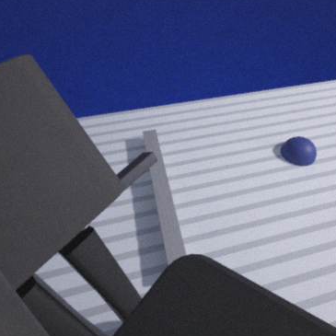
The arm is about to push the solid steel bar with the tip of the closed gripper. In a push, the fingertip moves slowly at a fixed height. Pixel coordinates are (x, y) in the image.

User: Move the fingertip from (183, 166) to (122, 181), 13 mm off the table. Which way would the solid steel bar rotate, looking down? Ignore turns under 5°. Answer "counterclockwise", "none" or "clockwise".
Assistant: counterclockwise
